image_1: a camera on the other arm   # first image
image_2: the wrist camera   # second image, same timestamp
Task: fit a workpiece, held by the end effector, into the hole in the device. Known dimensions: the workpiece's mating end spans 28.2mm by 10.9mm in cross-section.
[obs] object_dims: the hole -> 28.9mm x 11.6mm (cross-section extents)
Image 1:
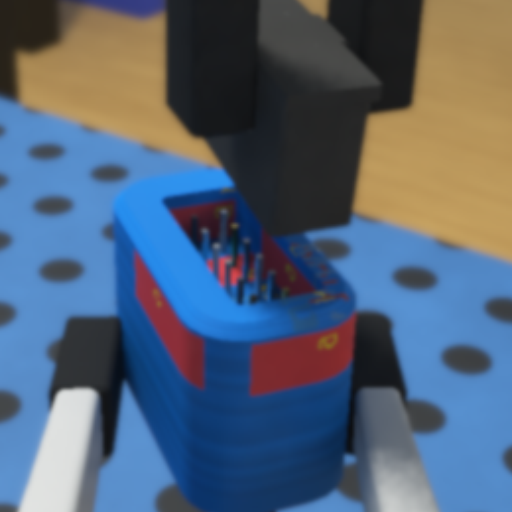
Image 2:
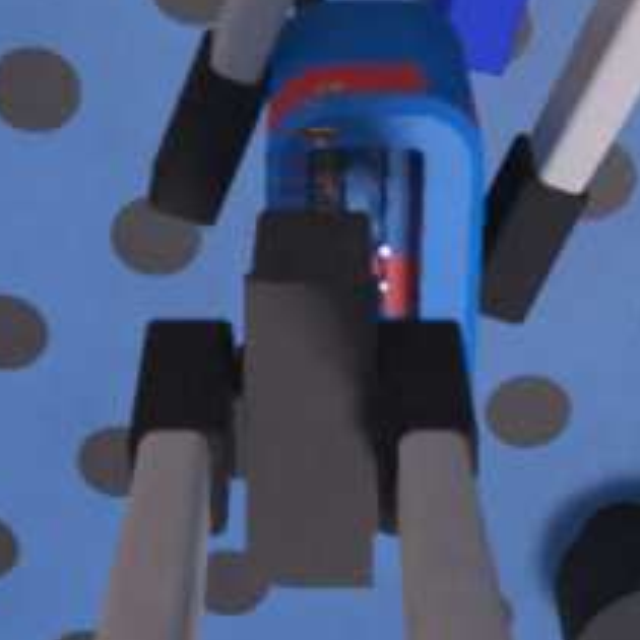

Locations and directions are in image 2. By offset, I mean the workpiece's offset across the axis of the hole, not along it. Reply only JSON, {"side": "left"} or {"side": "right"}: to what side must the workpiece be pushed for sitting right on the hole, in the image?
{"side": "right"}
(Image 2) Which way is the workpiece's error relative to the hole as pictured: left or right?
Left
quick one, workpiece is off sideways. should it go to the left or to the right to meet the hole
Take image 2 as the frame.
to the right
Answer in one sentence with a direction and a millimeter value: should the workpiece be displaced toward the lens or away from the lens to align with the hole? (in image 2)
It should be displaced 3.1 mm toward the lens.
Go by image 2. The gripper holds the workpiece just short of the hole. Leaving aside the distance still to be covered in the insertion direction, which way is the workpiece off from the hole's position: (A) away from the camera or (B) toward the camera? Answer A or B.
A
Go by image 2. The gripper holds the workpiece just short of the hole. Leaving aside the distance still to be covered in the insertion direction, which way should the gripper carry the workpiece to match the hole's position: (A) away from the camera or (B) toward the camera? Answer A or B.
B
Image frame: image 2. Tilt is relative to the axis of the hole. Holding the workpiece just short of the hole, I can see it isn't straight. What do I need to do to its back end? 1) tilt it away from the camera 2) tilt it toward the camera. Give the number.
1
